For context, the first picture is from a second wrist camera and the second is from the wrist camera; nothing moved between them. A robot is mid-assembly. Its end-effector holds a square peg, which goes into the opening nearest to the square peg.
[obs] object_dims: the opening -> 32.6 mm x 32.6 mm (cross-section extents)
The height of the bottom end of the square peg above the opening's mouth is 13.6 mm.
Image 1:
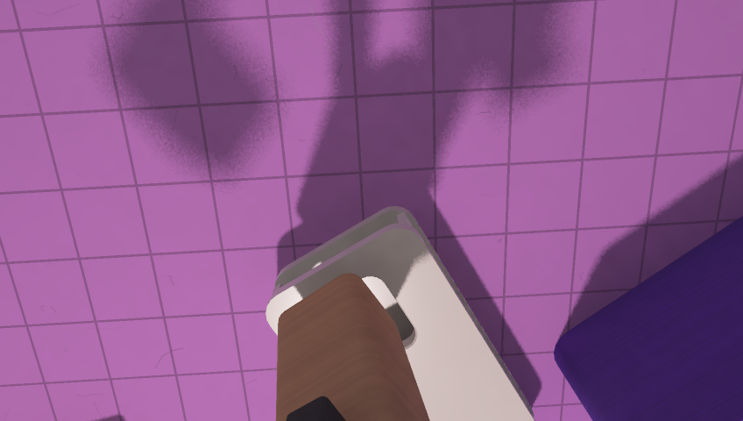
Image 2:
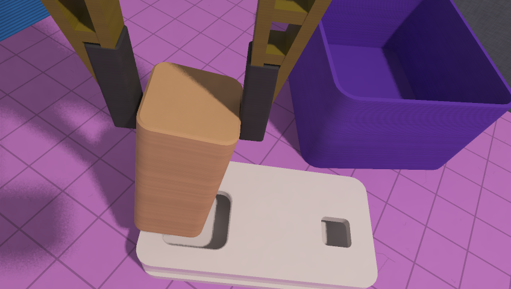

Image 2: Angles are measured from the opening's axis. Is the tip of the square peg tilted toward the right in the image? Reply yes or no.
no

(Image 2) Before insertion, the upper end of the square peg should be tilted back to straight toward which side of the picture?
Left

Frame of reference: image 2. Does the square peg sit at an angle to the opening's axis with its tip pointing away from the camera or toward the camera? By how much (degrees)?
Toward, 2°

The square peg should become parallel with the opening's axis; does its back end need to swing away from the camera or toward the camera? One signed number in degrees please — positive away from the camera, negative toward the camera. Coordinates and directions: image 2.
-2

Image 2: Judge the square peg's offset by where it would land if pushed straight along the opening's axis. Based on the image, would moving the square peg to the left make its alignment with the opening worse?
Yes

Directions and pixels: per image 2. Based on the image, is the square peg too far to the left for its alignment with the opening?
Yes
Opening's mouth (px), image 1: [361, 327]
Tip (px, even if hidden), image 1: [338, 324]
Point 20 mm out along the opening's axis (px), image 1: [361, 360]
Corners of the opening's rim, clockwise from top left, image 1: [298, 315], [376, 271], [421, 339], [347, 379]
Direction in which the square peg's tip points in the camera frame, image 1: [-0.16, -0.38, 0.91]
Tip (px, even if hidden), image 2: [173, 204]
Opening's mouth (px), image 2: [198, 215]
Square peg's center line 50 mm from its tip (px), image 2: [185, 143]
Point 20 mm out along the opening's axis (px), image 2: [198, 199]
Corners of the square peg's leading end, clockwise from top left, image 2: [148, 174], [206, 183], [199, 237], [134, 228]
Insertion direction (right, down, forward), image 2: [-0.15, 0.56, 0.82]
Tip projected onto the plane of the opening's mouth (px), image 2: [174, 215]
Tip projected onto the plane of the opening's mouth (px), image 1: [340, 304]
